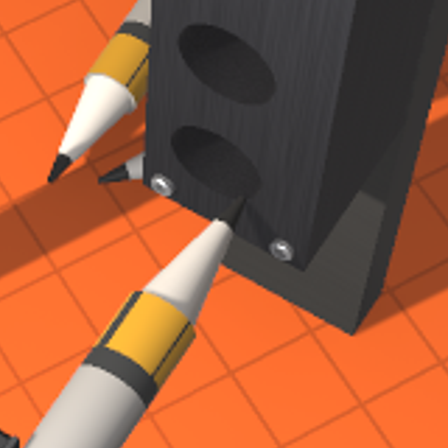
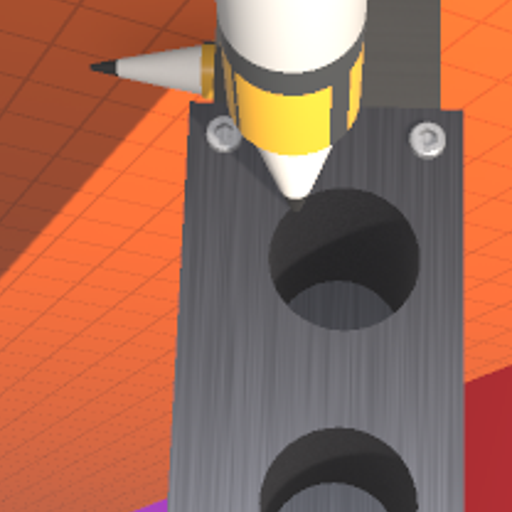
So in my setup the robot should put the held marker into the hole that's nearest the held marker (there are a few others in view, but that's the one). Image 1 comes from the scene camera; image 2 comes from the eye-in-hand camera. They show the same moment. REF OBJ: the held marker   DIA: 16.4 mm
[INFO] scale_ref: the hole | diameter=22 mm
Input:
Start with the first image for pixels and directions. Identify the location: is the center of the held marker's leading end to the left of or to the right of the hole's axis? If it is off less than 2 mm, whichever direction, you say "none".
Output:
right

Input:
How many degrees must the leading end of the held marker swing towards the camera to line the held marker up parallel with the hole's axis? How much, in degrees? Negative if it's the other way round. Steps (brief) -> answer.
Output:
If it were straight, the held marker would be seen about 62° from end-on
It's seen about 64° from end-on
Its tail end leans 64 - 62 = 2° further from the camera, so its leading end points nearer to the camera
Final answer: -2

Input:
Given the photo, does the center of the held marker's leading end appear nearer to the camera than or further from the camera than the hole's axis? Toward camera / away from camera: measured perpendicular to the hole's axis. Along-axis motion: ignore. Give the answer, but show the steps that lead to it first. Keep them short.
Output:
The first image: leading end at (243, 198), hole at (215, 163)
The second image: leading end at (295, 206), hole at (344, 258)
Let g be the gap along the axis, d the offset away from the first image's camera, and s the offset to the right in the first image
s ≈ 9.0 mm
In the first image it looks 2.8 mm out along the axis: 0.88 g + 0.47 d - 0.01 s = 2.8
In the second image it looks 6.9 mm out along the axis: 0.35 g + 0.92 d + 0.19 s = 6.9
Solving: g = 0.3 mm, d = 5.5 mm
Final answer: further
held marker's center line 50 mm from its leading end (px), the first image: (116, 382)
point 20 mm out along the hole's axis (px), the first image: (165, 233)
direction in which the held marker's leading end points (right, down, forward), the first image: [0.55, -0.78, 0.30]
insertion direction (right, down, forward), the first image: [0.55, -0.76, 0.33]
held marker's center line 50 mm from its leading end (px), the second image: (292, 16)
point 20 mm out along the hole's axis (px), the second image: (348, 204)
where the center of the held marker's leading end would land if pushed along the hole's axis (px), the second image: (295, 207)
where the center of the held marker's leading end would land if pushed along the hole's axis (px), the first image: (243, 198)

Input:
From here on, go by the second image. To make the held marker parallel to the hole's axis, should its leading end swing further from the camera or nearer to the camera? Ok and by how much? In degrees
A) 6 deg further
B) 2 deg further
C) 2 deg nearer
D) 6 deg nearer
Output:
B
